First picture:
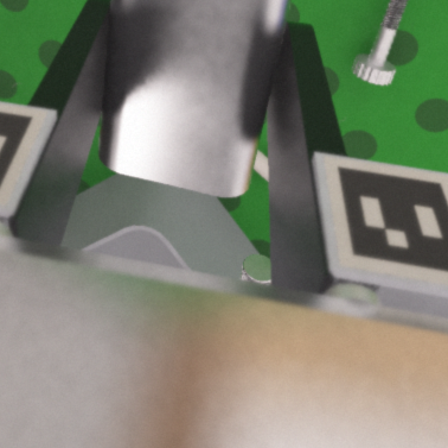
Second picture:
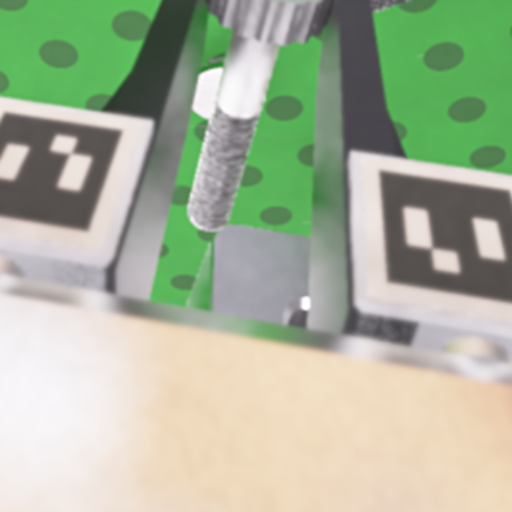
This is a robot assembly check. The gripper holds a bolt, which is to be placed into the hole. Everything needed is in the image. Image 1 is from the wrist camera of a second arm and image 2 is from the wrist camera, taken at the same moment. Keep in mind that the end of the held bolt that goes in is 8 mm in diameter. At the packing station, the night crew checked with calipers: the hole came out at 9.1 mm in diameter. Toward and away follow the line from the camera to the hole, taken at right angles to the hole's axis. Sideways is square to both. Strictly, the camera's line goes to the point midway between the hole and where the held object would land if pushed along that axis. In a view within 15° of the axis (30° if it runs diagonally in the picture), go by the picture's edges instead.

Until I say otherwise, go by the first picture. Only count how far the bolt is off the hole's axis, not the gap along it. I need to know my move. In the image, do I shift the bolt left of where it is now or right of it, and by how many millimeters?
Left of it, 28 mm
